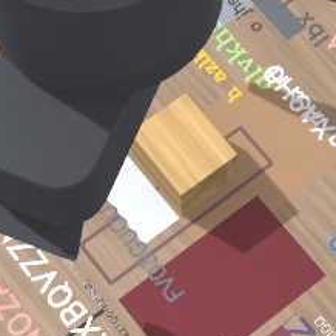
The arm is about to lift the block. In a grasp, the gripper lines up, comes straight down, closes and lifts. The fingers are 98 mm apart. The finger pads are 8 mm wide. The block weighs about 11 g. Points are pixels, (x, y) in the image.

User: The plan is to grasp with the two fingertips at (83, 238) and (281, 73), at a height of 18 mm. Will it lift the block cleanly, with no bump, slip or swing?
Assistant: Yes.
